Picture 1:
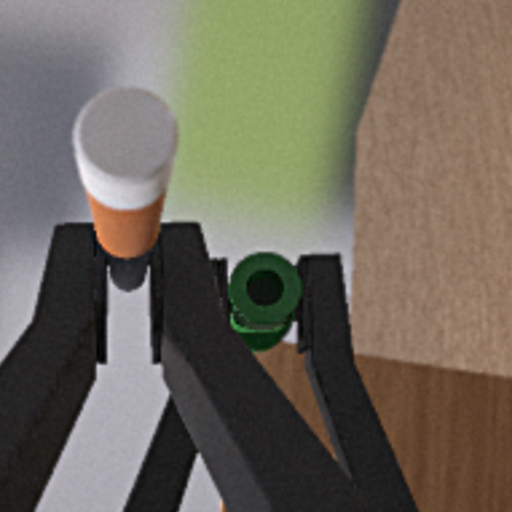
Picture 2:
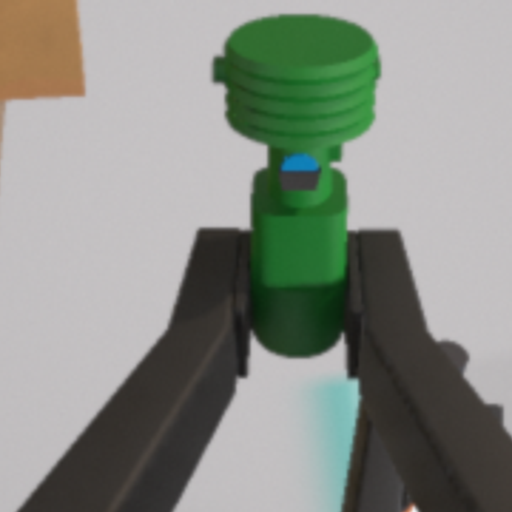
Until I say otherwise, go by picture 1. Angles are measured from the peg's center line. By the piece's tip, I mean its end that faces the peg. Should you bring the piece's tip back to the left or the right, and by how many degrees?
The right, 7°
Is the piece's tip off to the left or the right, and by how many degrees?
The left, 7°
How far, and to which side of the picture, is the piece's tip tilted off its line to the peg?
7° to the left
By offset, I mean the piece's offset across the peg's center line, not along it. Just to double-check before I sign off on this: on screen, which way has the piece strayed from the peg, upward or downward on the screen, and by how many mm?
Downward, 3 mm
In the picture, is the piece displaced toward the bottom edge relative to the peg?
Yes
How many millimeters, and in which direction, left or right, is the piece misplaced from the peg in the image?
34 mm, right
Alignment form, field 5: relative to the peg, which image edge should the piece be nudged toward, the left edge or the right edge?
Left edge
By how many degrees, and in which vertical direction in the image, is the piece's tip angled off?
2° up
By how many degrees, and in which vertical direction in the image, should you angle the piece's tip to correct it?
2° down
